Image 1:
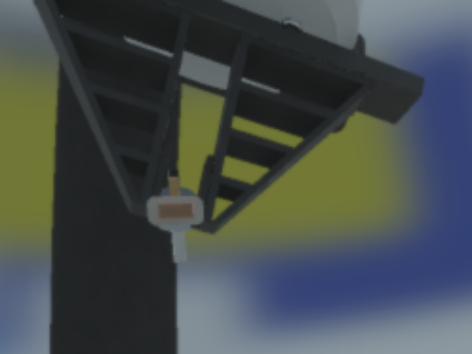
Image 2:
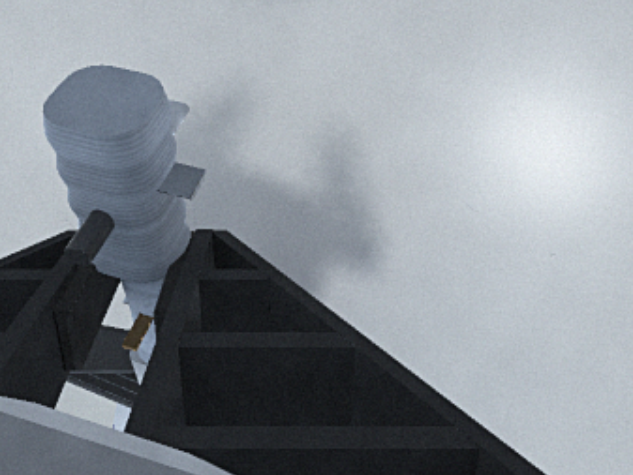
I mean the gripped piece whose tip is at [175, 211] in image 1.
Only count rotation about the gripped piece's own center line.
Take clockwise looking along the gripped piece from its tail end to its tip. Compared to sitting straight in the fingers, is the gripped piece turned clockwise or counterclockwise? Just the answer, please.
Clockwise

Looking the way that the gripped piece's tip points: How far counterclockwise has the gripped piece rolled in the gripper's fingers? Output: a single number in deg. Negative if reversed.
-17

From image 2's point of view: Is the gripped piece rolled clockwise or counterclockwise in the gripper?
Clockwise

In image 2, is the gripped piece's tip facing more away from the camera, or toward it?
Away

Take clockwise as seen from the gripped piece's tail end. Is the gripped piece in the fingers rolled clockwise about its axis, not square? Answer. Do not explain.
Yes
